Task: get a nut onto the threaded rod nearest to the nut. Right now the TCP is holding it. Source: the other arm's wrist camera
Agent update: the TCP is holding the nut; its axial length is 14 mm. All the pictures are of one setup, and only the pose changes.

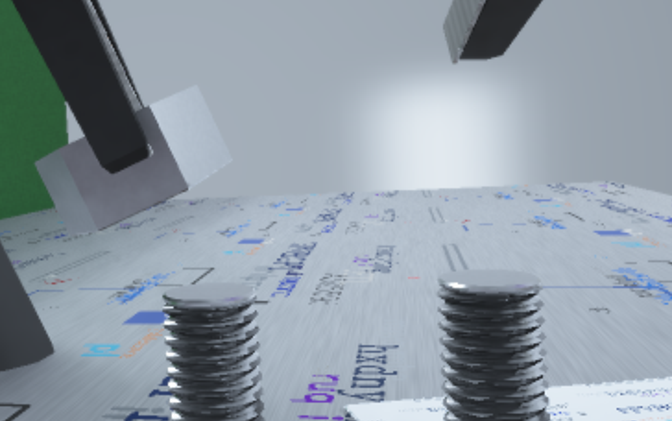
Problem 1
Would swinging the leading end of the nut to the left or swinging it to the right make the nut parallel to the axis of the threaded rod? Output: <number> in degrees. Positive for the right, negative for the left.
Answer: -22

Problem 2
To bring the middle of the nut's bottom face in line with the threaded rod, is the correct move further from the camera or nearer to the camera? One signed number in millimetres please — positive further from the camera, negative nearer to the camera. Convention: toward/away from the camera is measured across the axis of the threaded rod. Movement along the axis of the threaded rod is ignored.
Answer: 0.5
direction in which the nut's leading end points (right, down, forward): [0.43, 0.90, 0.05]

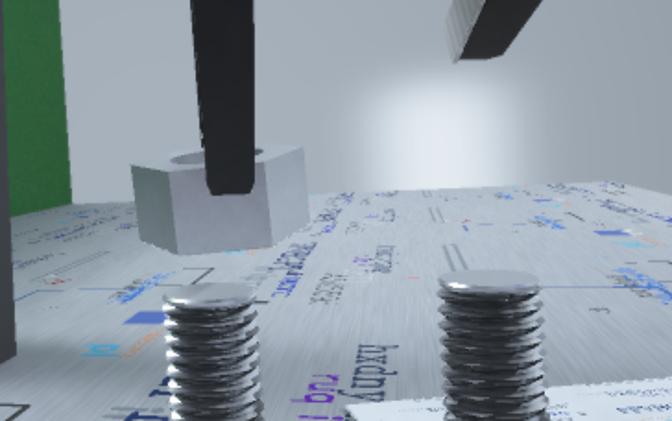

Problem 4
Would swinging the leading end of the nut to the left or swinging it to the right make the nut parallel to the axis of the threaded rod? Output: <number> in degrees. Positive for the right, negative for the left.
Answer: -3

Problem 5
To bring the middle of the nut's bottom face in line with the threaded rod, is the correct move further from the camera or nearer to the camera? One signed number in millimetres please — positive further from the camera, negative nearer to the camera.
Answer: -6.8
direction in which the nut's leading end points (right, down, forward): [0.12, 0.99, 0.13]
